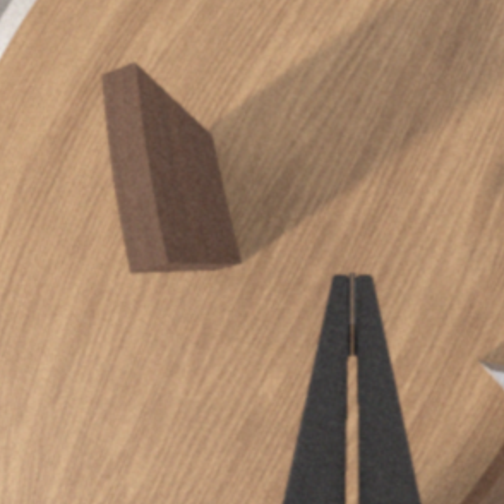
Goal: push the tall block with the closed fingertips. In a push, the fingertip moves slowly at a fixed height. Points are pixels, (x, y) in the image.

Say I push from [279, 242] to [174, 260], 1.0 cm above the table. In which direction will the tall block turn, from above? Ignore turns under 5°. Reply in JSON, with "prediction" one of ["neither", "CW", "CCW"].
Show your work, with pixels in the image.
In the image, it goes mostly left.
The center of mass is at [180, 185]. Projected to the push's height, it's at [207, 198].
The push's line passes below the center of mass.
Pushing left, below the center of mass, turns it clockwise.
Answer: {"prediction": "CW"}
